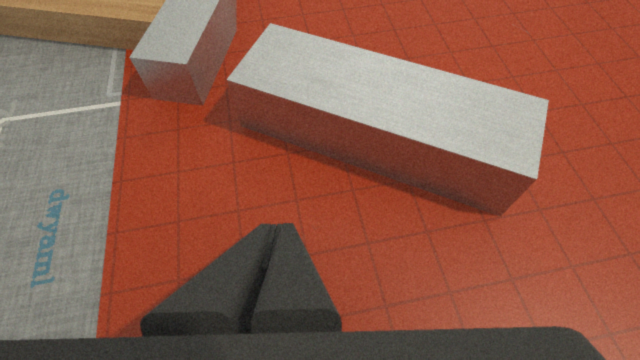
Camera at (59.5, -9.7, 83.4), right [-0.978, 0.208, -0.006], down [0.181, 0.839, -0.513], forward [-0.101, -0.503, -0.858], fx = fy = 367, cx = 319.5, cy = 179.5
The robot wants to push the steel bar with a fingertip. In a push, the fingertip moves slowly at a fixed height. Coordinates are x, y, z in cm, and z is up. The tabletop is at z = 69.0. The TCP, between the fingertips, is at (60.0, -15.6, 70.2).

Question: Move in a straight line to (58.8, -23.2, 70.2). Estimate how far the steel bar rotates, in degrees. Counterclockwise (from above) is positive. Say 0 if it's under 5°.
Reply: -19

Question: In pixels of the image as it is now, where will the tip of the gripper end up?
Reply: (279, 86)

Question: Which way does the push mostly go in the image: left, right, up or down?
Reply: up

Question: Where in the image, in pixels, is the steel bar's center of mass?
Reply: (378, 114)
